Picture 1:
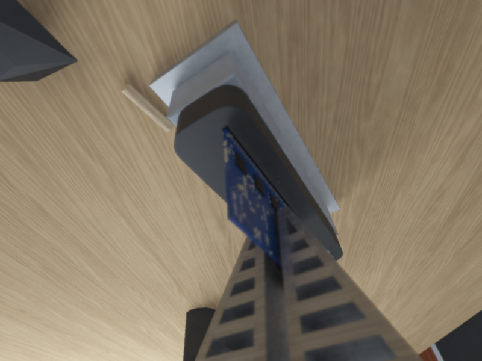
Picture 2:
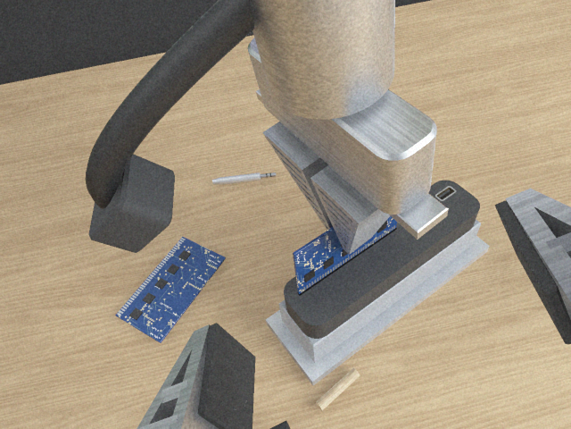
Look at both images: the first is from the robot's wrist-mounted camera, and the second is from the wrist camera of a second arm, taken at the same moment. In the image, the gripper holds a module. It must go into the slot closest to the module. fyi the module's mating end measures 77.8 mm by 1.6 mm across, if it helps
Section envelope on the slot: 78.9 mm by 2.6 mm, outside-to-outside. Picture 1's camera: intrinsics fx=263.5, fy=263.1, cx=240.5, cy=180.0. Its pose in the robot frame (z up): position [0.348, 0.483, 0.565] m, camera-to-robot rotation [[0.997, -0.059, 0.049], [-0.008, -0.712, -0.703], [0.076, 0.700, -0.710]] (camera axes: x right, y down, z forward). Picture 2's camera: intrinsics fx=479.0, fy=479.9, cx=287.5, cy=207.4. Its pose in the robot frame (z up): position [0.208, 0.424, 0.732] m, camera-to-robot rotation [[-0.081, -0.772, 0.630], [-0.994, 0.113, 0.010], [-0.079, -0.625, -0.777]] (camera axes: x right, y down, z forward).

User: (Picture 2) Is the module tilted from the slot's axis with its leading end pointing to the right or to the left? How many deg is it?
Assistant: 0°
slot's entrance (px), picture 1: [270, 185]
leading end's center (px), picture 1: [270, 186]
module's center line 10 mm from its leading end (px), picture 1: [273, 202]
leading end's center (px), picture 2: [348, 258]
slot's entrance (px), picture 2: [349, 259]
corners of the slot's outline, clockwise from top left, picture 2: [298, 292], [393, 226], [396, 229], [300, 295]
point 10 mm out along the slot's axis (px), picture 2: [349, 250]
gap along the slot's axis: 1 mm
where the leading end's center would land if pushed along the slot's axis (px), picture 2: [348, 259]
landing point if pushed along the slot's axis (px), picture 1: [269, 184]
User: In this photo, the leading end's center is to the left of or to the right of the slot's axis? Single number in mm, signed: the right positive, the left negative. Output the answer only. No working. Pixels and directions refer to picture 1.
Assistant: 0
